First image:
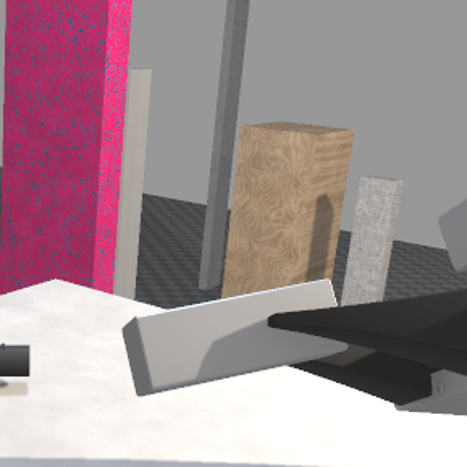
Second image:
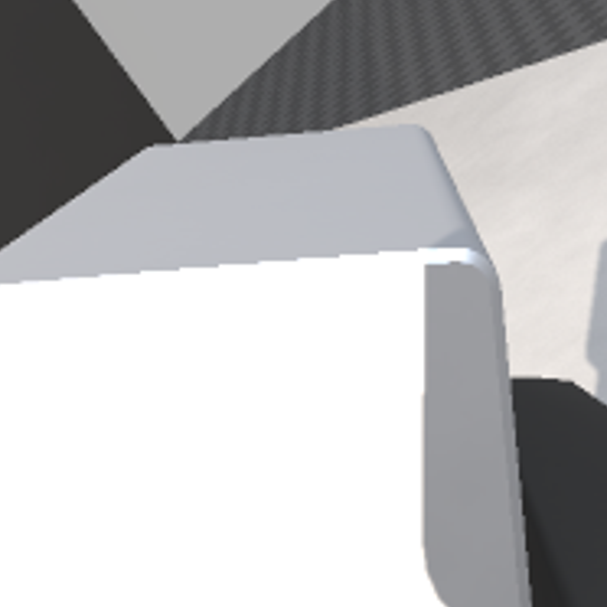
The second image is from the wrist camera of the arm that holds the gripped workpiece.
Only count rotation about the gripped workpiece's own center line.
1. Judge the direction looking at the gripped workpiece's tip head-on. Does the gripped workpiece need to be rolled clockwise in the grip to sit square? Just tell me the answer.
no
